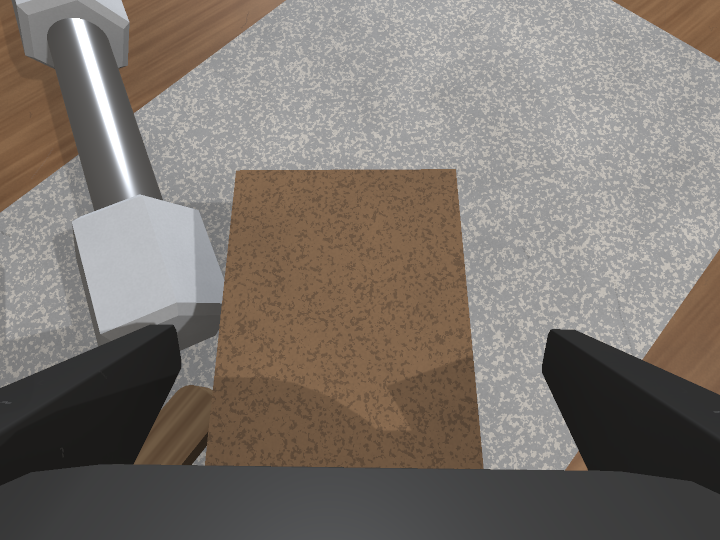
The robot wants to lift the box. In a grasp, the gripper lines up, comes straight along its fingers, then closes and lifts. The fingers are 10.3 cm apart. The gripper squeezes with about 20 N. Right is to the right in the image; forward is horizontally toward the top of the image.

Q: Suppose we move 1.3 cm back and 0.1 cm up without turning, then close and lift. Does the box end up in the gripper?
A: Yes
